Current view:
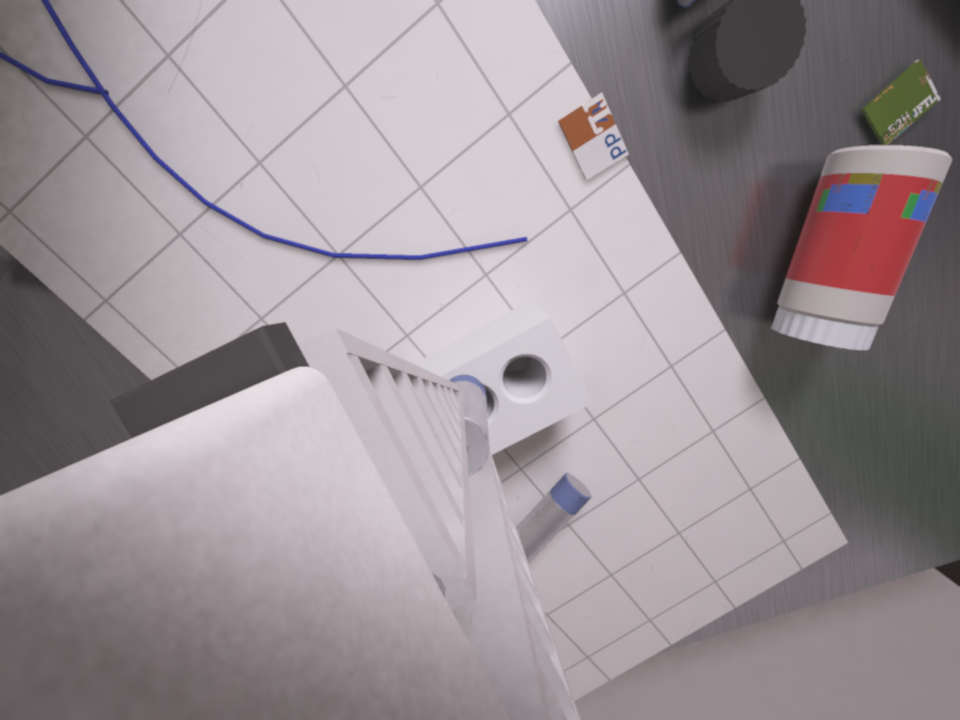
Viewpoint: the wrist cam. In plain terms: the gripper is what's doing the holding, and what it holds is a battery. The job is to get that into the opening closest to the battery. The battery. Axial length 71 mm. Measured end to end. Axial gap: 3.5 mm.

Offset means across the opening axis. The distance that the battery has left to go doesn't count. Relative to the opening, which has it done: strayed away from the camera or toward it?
toward

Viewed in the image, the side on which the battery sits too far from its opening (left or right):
Left

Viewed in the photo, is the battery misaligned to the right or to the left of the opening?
Left

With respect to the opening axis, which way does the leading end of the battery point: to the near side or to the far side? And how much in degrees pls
Far side, 10°

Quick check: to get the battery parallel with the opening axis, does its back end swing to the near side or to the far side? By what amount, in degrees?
Far side, 10°
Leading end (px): (464, 396)
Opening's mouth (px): (472, 406)
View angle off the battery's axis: 14°
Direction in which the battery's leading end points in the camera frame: [0.00, -0.16, 0.99]
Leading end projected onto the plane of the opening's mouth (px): (463, 393)
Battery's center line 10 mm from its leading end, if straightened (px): (464, 404)
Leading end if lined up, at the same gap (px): (473, 409)
